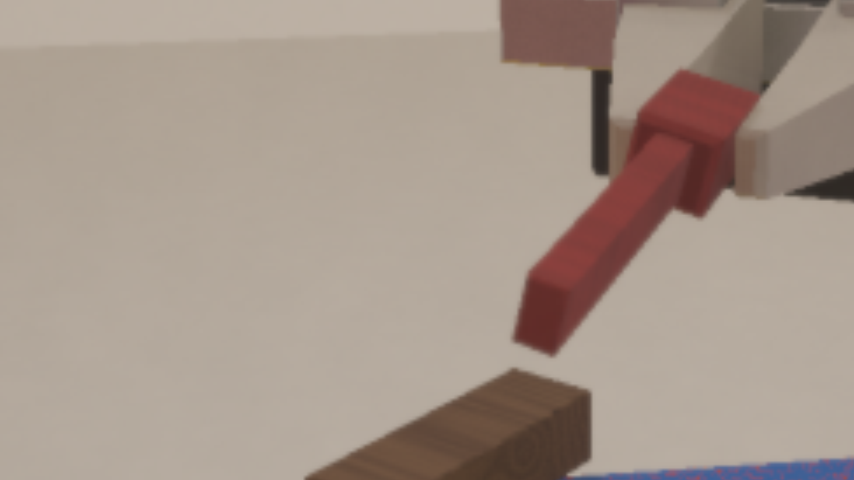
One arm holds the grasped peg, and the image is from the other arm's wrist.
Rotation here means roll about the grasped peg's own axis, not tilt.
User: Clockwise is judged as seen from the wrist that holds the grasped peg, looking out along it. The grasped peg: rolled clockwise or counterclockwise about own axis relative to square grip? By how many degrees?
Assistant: Counterclockwise, 15°
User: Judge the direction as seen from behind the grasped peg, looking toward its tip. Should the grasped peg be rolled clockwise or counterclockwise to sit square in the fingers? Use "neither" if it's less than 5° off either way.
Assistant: Clockwise
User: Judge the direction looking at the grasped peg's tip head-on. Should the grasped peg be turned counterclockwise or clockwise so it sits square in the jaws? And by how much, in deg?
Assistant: Counterclockwise, 15°
